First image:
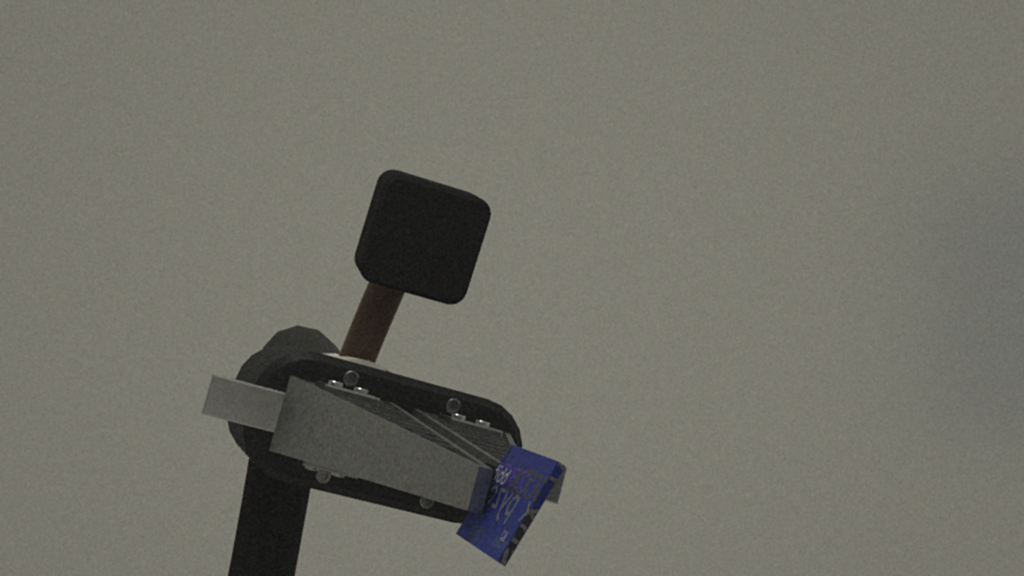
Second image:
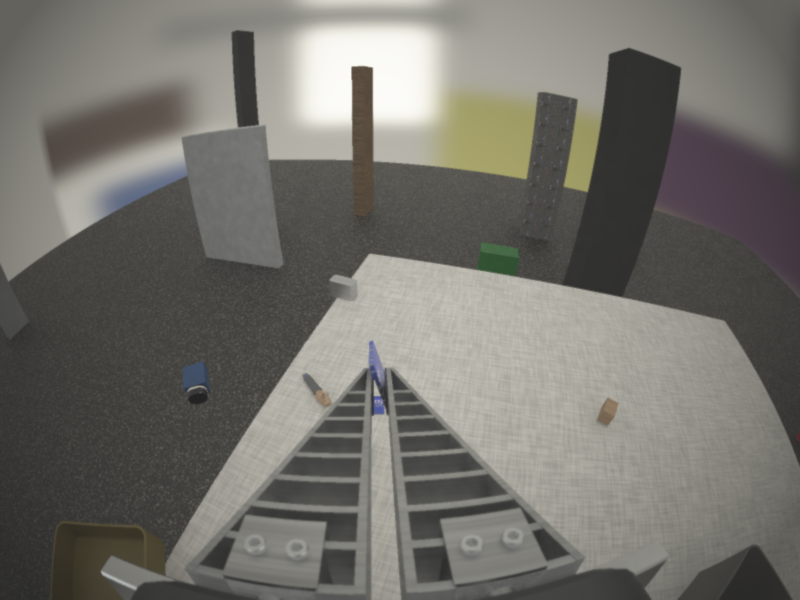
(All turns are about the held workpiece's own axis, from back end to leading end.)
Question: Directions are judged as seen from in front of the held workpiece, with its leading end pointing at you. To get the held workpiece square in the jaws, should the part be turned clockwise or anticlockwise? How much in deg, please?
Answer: 17.6° anticlockwise
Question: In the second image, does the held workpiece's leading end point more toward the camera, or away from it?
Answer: Away
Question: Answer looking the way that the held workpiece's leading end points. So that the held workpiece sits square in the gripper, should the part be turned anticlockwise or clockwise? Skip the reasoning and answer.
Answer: Clockwise
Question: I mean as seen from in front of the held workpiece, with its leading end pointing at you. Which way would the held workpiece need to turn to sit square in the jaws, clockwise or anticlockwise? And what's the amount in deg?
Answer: 17.6° anticlockwise
